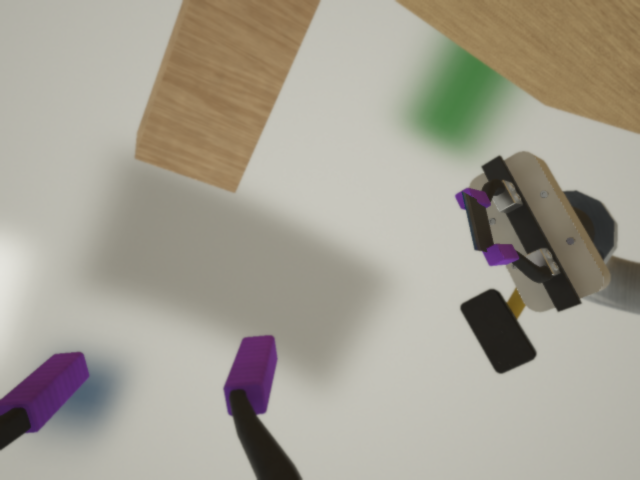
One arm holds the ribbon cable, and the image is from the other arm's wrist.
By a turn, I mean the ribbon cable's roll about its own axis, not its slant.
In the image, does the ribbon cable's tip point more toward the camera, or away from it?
toward
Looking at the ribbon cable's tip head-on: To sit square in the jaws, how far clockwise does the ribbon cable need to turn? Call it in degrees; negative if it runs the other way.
-14
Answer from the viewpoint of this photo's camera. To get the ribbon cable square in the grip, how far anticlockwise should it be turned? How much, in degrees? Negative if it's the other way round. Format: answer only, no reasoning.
14
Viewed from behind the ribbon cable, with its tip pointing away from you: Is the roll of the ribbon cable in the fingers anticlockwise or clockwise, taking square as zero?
anticlockwise
